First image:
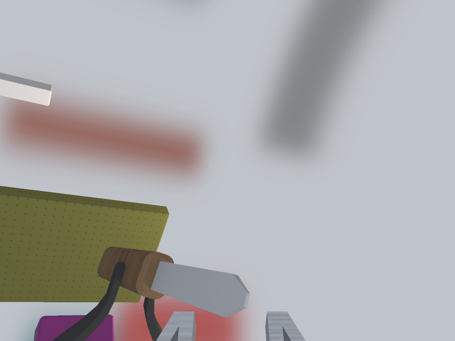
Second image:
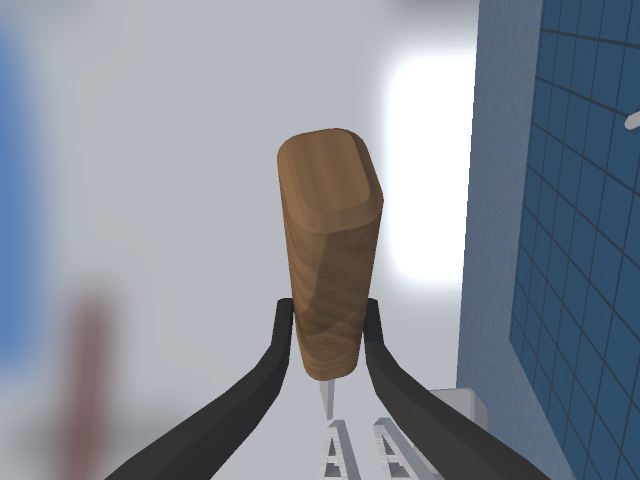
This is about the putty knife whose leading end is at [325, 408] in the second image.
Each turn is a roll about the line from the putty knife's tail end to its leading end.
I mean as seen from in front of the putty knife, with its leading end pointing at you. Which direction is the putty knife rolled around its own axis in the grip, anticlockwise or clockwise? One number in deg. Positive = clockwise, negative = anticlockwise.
14
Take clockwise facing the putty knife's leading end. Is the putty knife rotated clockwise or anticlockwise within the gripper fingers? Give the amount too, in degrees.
clockwise, 14 deg
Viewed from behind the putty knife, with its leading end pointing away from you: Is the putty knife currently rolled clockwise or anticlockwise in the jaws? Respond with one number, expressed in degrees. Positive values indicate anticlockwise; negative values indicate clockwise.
14
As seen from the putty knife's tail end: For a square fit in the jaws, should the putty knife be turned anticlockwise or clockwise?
clockwise
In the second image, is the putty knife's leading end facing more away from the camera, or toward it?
away
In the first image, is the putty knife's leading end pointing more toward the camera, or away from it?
toward
